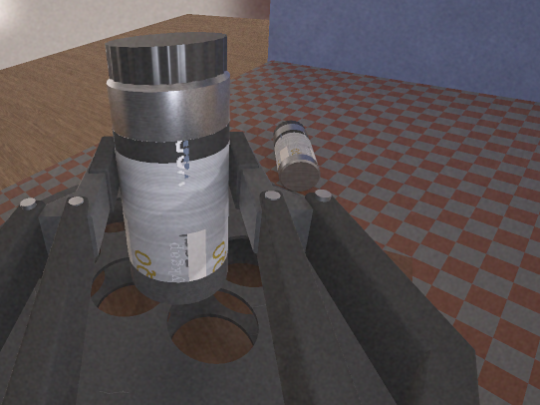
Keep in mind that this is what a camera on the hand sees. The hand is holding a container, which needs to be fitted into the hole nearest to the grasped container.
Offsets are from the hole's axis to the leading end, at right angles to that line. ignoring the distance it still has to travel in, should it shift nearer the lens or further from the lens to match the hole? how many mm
further from the lens, 3 mm
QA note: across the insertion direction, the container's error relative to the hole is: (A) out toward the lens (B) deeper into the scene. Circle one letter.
A
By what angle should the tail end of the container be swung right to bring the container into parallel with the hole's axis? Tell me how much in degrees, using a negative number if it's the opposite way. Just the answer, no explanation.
1
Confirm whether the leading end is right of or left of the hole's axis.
Left
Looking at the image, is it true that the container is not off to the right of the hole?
Yes
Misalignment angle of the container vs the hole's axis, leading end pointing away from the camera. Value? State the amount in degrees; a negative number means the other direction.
-2
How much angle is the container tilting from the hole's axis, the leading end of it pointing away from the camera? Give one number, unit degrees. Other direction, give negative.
-2
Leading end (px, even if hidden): x=179, y=270
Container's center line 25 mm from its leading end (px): x=176, y=229
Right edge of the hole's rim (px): x=258, y=322
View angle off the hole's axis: 40 degrees
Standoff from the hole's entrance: 39 mm
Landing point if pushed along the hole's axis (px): x=181, y=324
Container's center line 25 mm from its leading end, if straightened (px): x=177, y=230
